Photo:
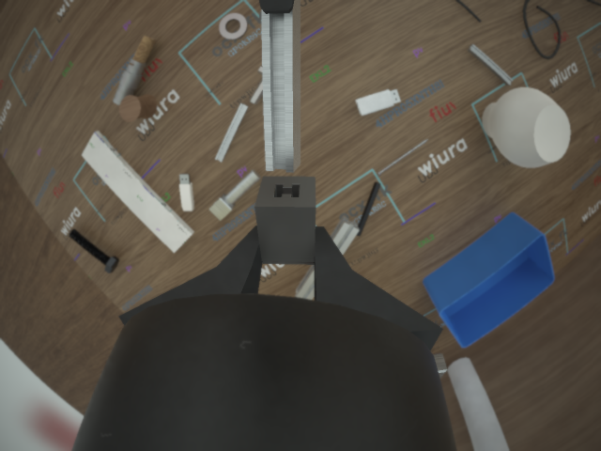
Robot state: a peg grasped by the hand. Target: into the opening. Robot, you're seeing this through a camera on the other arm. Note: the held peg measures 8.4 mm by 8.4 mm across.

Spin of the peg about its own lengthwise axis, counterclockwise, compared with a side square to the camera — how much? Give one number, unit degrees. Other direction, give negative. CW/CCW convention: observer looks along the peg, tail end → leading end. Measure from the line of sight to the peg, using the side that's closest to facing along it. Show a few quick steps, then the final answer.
Across its leading end, its midline runs from [270, 166] to [297, 168]
Square to the camera, that would run from [269, 167] to [297, 166]
So it's rolled about 17° clockwise
Final answer: -17
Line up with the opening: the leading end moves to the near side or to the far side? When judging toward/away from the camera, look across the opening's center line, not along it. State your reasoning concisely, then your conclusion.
Leading end at [283, 167], opening at [287, 190]
Gap along the axis ≈ 15.8 mm
Pushed straight in, it lands at [285, 209]
Its miss has a component of 18.9 px to the near side
Scale that way ≈ 1.6 px/mm
Offset = 18.9 / 1.6 = 11.8 mm
Final answer: Far side
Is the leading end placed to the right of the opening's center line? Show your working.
Leading end at [283, 167], opening at [287, 190]
Gap along the axis ≈ 15.8 mm
Pushed straight in, it lands at [285, 209]
Its miss has a component of 2.3 px left
Scale that way ≈ 2.87 px/mm
Offset = 2.3 / 2.87 = 0.8 mm
Final answer: No
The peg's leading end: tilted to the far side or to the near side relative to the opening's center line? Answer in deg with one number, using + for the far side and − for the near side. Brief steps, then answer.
If it were straight, the peg would be seen about 62° from end-on
It's seen about 72° from end-on
Its tail end leans 72 - 62 = 10° to the far side, so its leading end points to the near side
Final answer: -10
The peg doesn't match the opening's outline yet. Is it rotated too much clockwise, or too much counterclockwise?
It's rotated too much clockwise.
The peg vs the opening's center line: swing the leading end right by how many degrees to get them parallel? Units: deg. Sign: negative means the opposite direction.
1
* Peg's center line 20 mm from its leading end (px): [282, 101]
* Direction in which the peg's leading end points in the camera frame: [0.00, 0.87, 0.49]
